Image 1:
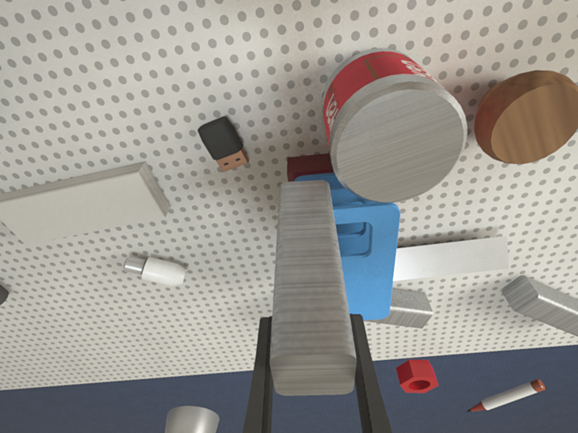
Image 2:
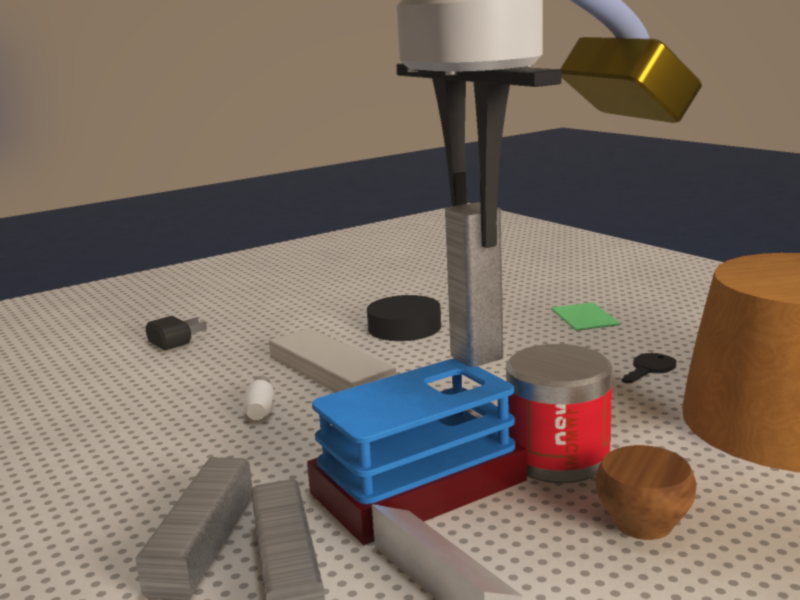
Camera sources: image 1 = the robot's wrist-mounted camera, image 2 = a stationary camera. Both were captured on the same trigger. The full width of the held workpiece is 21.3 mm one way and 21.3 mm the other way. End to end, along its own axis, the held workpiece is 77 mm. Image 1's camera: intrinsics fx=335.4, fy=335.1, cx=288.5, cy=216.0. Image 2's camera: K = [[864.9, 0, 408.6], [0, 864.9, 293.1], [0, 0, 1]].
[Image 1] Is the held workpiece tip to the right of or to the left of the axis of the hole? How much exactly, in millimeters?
17 mm left
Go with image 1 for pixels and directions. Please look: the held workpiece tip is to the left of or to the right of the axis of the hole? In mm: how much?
17 mm left
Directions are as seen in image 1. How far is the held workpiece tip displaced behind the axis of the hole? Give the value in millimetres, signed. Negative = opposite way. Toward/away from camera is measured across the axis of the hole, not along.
-27
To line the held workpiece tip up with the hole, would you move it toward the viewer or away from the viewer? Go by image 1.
Away
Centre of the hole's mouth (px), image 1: [347, 242]
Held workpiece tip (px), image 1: [305, 201]
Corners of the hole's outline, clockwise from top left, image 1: [323, 226], [370, 222], [369, 256], [325, 259]
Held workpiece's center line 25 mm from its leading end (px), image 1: [306, 240]
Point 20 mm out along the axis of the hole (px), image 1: [353, 273]
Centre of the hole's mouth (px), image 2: [454, 381]
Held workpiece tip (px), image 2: [476, 356]
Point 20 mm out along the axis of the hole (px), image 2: [452, 342]
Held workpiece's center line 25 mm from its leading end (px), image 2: [475, 310]
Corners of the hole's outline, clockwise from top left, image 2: [422, 379], [459, 368], [486, 383], [448, 395]
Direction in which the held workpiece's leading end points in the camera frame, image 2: [0.05, 0.95, 0.31]
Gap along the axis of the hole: 0 mm
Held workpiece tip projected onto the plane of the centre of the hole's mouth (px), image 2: [476, 356]
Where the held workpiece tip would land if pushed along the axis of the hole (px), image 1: [305, 201]
